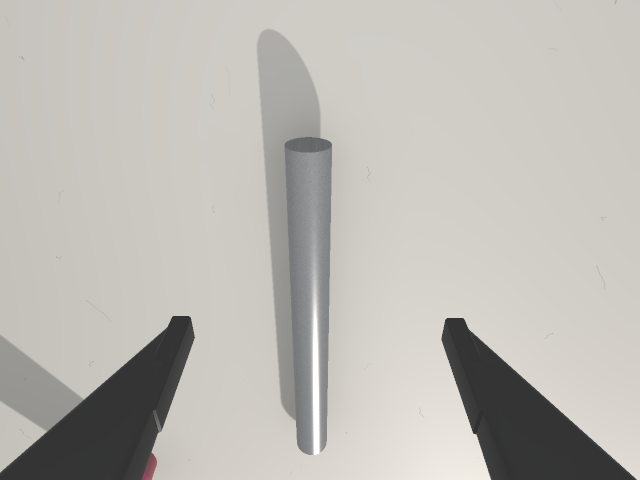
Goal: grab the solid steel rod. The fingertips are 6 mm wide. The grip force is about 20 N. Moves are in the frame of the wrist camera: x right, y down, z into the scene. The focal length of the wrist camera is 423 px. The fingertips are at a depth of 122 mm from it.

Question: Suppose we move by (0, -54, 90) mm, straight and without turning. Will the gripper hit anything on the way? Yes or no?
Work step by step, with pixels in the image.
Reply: Path of the gripper's tip: (318, 327) to (319, 182)
Height above the table: 91 mm to -14 mm
After 91 mm, a finger hits the table at (406, 187).
Answer: Yes
